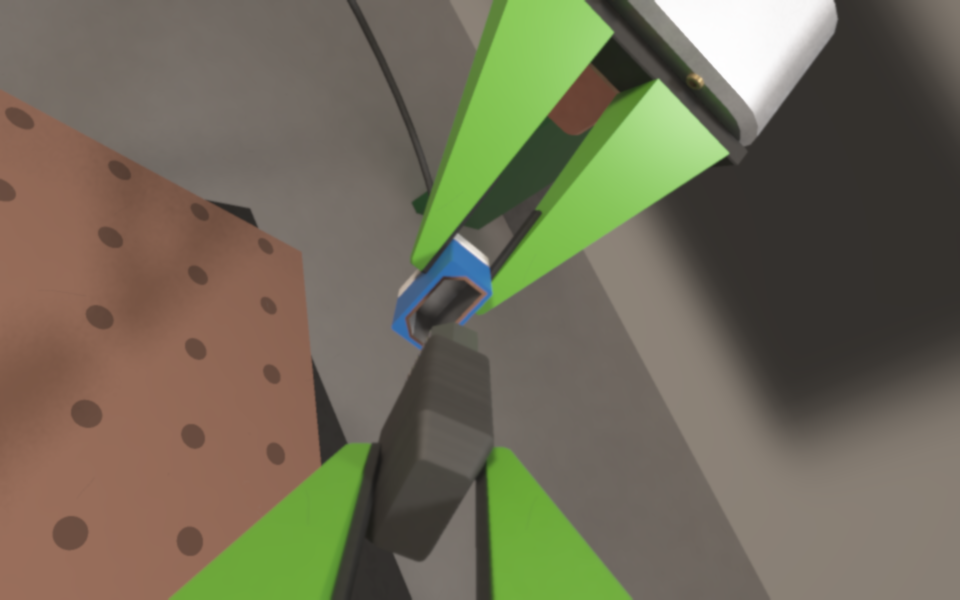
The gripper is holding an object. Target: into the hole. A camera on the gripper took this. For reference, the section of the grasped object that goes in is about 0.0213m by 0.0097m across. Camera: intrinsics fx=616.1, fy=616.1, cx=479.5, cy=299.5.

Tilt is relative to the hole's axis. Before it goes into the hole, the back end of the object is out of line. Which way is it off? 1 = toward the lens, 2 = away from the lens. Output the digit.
1
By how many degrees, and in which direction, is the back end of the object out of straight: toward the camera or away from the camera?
4°, toward the camera
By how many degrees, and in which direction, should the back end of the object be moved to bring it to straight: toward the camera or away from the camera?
4°, away from the camera
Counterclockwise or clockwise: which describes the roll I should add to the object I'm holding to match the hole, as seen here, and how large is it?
Clockwise, 15°.
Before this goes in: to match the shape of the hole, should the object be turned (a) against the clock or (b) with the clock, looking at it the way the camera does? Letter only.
b
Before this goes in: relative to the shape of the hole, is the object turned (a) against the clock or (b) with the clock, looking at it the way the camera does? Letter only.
a
